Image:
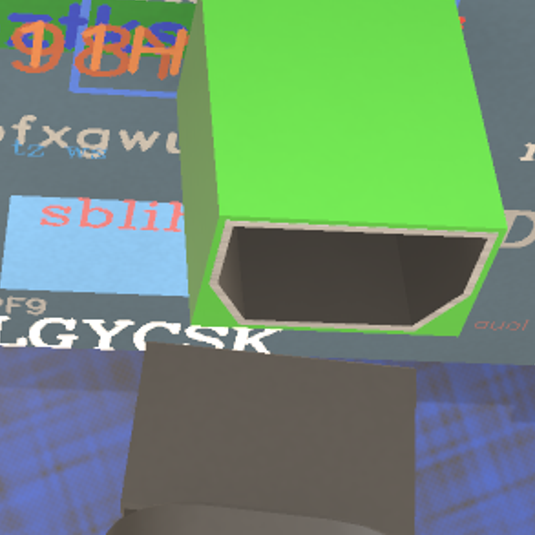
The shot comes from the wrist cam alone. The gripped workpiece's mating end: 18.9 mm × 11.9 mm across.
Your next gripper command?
Tilt the gripped workpiece's back end 9° right and 6° to the far side, pivoting on its tip. Roll it 9° clockwise, as seen from its back end. Move the gripped workpiece 6.1 mm right and 1.9 mm to the far side. Then guide it straight in.
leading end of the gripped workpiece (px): [277, 402]
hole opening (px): [344, 278]
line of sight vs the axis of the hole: 57°
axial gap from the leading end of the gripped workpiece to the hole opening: 10.8 mm
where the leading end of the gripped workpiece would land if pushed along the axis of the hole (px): [264, 273]
